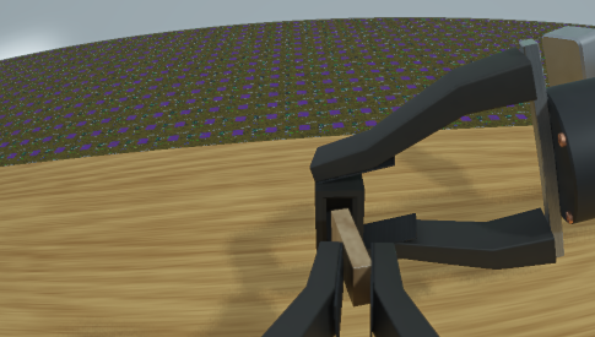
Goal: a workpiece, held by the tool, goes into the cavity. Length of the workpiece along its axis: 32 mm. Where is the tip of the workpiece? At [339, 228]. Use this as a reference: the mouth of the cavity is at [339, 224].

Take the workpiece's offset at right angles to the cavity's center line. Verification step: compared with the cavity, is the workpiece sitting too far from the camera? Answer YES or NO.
NO

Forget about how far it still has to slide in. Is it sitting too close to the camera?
Yes

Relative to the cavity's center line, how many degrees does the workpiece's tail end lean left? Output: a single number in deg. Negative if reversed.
-10

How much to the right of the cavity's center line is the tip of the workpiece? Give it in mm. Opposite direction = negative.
-0.1

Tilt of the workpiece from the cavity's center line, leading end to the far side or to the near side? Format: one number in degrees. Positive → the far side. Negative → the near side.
-3

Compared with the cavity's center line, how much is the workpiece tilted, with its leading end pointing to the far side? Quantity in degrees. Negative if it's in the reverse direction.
-3

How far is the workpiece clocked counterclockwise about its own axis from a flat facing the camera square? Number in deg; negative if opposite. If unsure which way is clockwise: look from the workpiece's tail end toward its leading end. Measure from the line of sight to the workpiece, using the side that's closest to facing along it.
-16
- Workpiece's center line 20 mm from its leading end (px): [353, 262]
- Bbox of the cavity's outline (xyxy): [326, 200, 353, 246]
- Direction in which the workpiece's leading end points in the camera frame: [-0.30, -0.50, 0.81]
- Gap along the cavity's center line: 9.6 mm
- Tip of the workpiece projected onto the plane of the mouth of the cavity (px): [338, 215]
